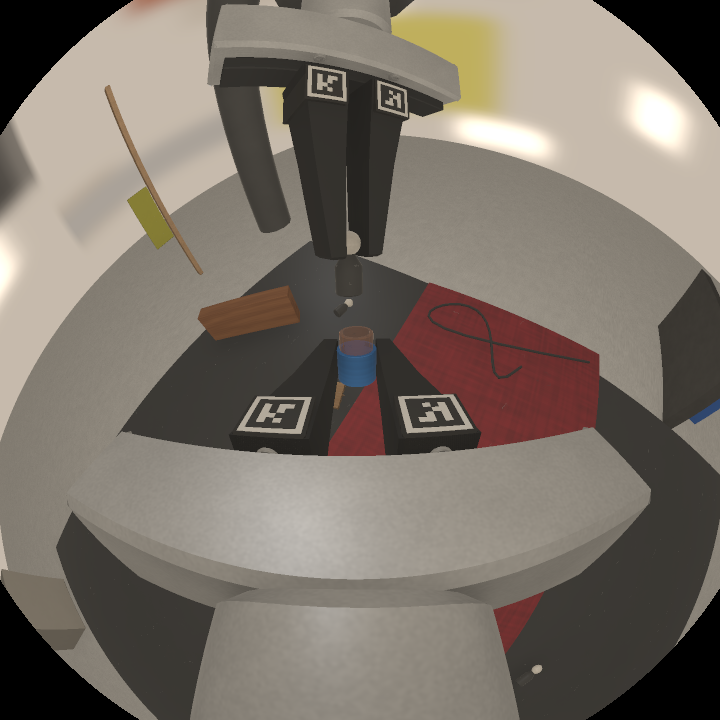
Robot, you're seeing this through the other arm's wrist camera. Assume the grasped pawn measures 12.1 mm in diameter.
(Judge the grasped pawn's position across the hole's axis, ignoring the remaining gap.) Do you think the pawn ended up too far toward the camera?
No
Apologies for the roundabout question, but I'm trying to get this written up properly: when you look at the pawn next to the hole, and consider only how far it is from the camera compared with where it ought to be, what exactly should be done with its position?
Move it closer to the camera
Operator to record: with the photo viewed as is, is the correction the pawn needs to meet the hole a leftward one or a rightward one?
Rightward
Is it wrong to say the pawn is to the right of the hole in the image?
Yes
